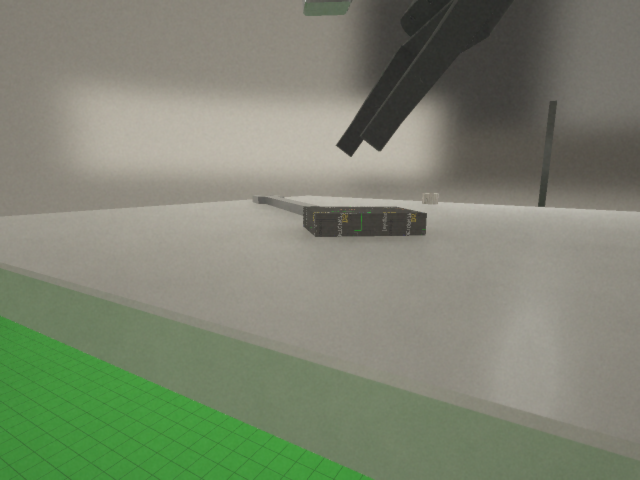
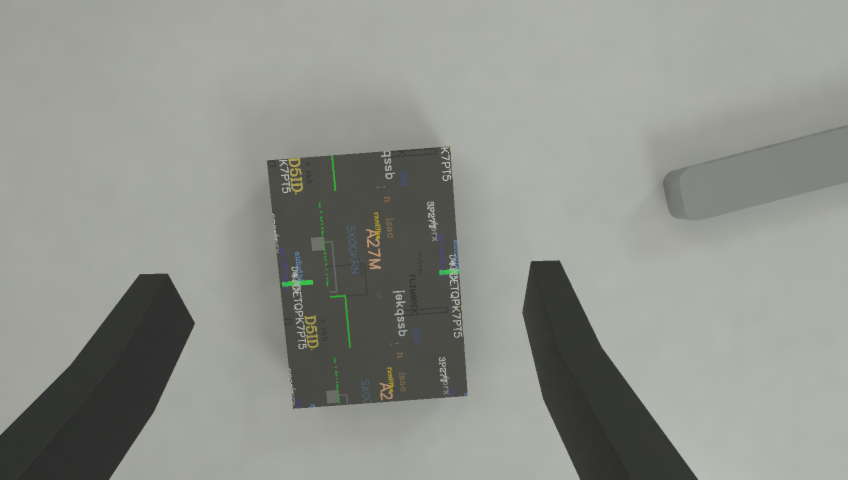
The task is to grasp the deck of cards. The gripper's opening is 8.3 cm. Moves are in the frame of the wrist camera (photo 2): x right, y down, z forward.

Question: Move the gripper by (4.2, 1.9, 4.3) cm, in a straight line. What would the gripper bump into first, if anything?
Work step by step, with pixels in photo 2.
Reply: Path of the gripper's tip: (354, 294) to (497, 334)
Height above the table: 6.9 cm to 2.8 cm
Nothing is in the way.
Answer: Nothing
